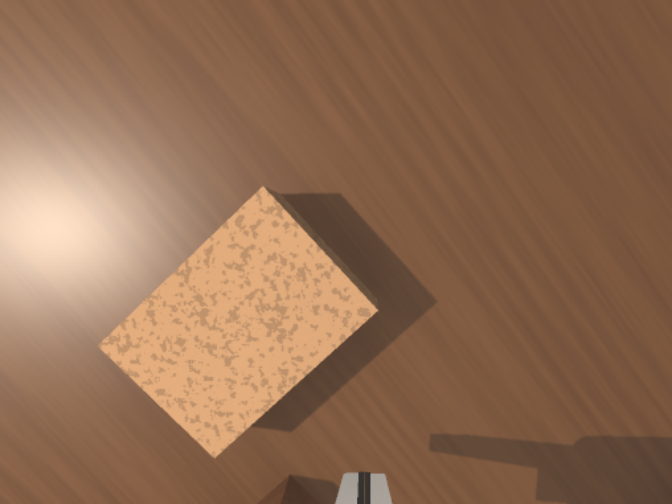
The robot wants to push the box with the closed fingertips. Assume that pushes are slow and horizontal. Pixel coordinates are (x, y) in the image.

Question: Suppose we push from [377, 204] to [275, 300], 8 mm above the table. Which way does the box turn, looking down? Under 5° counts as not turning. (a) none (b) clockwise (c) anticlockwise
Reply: a
